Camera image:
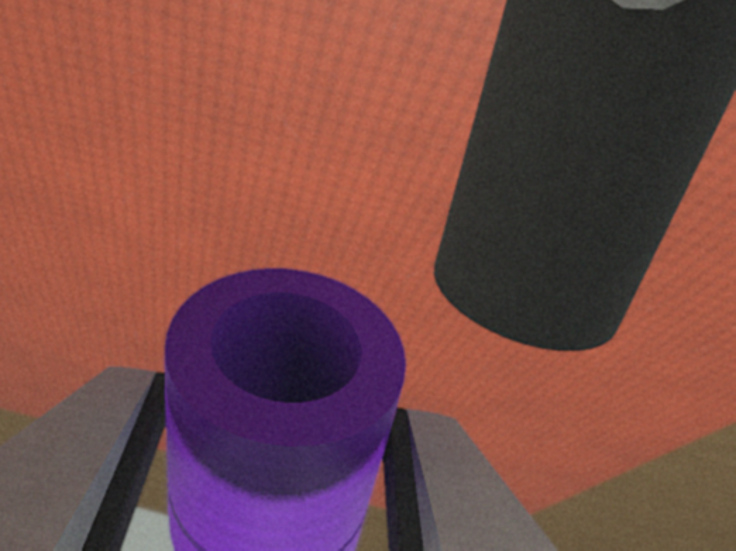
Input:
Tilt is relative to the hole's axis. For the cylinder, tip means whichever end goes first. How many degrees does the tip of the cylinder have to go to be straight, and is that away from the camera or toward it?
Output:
3°, away from the camera
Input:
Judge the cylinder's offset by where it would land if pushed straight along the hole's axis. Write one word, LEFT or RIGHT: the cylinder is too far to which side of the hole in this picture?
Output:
RIGHT
